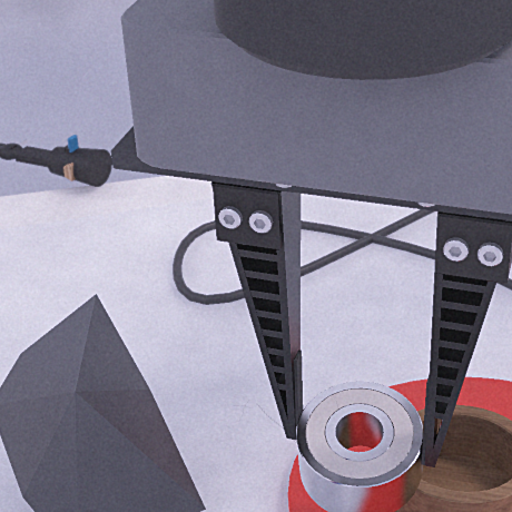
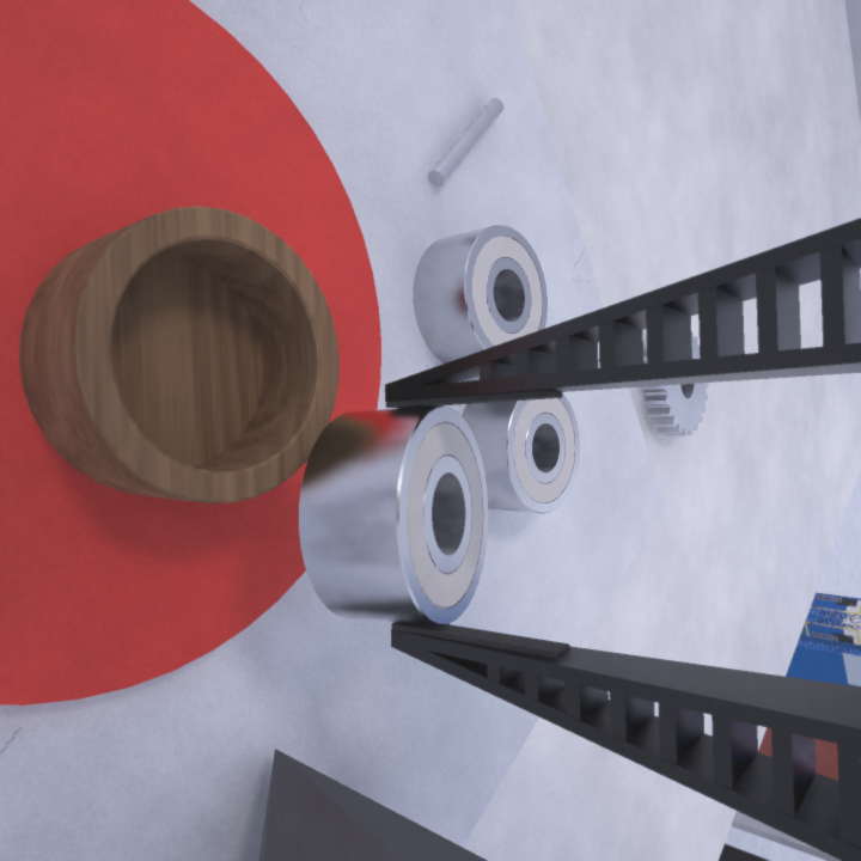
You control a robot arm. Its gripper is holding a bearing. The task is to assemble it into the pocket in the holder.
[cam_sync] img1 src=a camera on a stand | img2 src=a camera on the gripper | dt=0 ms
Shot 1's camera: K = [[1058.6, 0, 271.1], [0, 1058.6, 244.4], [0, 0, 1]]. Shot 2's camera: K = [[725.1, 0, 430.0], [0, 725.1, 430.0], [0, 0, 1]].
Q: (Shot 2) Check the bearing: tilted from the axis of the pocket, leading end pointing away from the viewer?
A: no

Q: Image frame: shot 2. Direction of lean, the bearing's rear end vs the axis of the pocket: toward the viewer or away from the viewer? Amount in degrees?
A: away, 17 deg

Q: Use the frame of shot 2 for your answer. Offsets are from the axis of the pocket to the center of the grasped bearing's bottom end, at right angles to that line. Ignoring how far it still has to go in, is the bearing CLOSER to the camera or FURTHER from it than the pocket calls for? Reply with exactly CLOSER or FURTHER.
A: FURTHER

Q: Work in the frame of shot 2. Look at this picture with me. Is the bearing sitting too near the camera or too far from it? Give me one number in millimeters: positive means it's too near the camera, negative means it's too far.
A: -22.8 mm

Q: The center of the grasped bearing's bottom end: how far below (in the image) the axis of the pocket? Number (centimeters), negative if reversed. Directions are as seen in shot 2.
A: 2.62
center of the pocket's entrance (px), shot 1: (461, 450)
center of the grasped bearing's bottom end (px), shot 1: (360, 465)
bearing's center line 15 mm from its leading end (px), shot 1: (359, 436)
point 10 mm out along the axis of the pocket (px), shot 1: (463, 424)
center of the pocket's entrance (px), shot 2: (228, 356)
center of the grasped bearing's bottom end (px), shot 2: (359, 513)
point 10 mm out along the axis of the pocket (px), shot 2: (264, 351)
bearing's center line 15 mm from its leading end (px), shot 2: (436, 513)
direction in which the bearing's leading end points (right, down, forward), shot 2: [-0.90, 0.05, 0.43]
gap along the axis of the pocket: 0.61 cm
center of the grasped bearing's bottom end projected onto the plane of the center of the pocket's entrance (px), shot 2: (337, 511)
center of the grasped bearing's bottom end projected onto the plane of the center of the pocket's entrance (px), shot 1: (360, 481)
